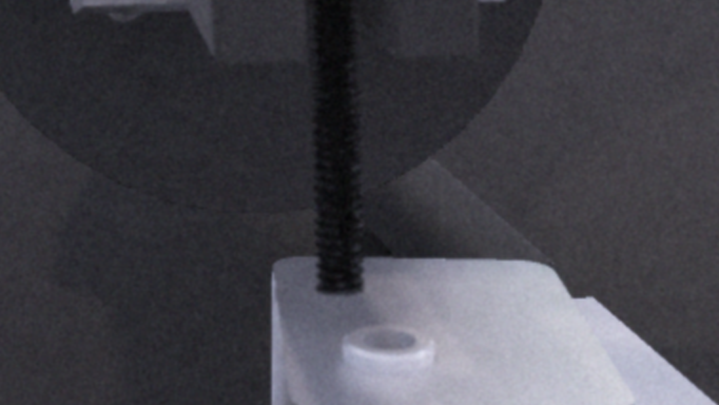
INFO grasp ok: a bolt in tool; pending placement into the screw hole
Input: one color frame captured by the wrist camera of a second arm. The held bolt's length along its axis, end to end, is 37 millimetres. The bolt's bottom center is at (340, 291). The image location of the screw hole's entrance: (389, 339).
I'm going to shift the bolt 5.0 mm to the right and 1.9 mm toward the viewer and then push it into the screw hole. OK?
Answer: No. Swing the bolt's rear end 3.0 deg to the right and 7.7 deg toward the viewer, pivoting on its bottom. Then make that move, and guide it straight in.
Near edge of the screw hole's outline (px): (389, 350)
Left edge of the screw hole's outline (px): (360, 338)
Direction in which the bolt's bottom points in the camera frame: [-0.02, 0.95, 0.30]
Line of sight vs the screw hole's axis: 69.0 deg
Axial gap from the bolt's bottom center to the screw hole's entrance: 4.2 mm
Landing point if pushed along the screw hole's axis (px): (339, 331)
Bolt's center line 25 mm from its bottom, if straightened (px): (347, 35)
